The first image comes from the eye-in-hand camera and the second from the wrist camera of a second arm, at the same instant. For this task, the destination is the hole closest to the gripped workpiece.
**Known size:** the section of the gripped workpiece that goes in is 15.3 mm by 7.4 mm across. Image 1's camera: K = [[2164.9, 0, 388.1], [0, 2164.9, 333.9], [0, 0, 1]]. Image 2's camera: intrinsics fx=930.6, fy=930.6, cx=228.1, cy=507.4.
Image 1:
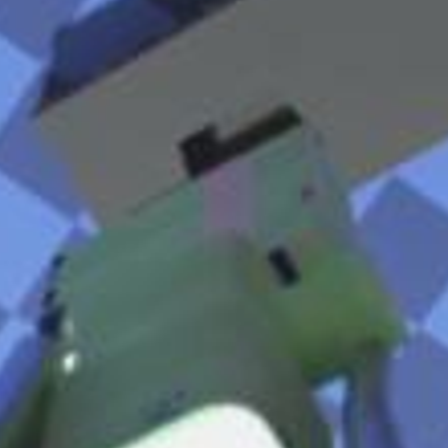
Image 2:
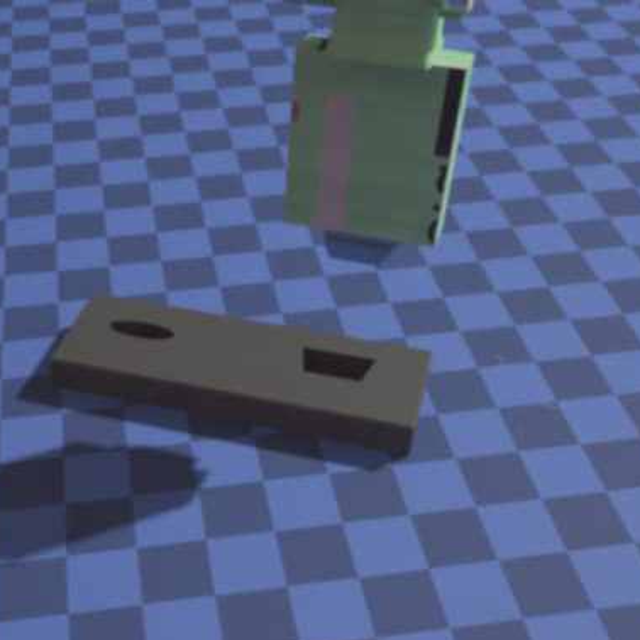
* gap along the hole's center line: 26 mm
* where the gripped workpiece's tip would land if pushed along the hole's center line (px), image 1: (223, 156)
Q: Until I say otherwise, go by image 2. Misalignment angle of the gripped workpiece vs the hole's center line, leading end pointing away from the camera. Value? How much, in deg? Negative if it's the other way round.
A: -8
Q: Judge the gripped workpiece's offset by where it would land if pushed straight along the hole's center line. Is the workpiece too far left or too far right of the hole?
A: right
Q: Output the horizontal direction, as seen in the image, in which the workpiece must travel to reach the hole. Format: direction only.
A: left
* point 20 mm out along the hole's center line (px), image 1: (230, 183)
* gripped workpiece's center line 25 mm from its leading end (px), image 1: (198, 304)
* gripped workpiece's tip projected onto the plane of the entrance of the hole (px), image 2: (347, 367)
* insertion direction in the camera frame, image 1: [0.00, -0.26, 0.96]
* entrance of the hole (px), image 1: (243, 146)
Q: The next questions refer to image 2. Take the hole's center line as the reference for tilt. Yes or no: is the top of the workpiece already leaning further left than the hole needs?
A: no
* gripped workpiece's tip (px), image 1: (202, 207)
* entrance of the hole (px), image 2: (335, 364)
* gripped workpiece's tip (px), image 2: (358, 255)
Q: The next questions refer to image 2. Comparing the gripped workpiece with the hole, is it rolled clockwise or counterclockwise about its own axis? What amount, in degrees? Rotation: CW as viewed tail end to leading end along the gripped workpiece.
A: 2° clockwise
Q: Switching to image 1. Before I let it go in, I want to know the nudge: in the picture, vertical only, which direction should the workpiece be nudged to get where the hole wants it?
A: Up
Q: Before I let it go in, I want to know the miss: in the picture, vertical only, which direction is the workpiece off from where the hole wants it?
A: Down
